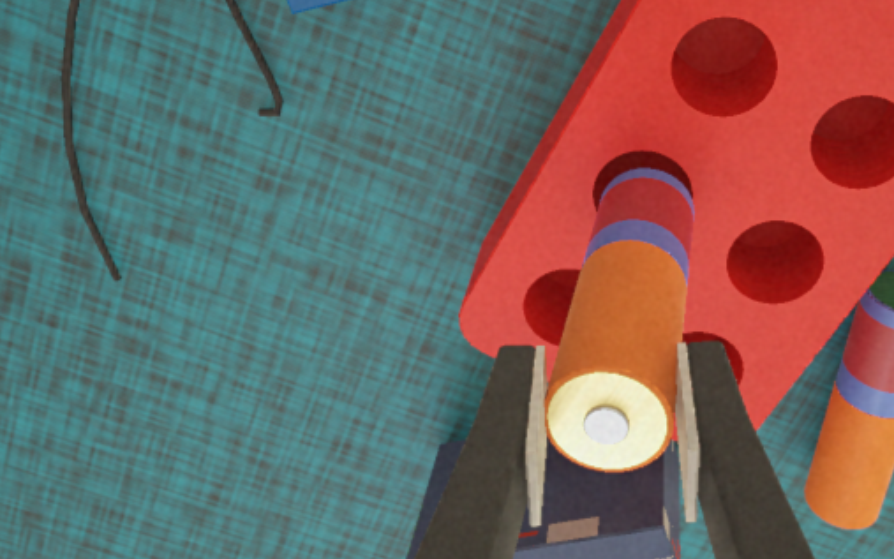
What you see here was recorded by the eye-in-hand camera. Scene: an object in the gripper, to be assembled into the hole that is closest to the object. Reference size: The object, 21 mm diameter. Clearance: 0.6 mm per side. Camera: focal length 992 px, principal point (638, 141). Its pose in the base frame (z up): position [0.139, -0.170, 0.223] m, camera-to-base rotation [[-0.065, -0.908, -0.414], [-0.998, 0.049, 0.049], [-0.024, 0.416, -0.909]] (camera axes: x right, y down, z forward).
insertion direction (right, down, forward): [0.02, -0.42, 0.91]
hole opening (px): (642, 195)
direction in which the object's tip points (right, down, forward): [0.10, -0.41, 0.91]
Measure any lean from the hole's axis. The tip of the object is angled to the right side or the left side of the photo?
It is angled to the right side.
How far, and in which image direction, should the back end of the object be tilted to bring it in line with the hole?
4° to the right
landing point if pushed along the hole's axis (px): (647, 208)
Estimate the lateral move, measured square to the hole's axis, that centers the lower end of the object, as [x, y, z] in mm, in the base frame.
[3.2, 0.8, 0.0]
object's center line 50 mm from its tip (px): (621, 345)
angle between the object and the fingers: 7°
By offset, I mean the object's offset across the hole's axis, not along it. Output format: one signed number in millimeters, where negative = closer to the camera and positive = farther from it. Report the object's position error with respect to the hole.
3
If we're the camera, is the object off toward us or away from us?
away from us
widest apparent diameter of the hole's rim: 100 px
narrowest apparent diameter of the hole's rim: 88 px
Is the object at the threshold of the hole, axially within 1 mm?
yes
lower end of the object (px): (647, 210)
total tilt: 4°
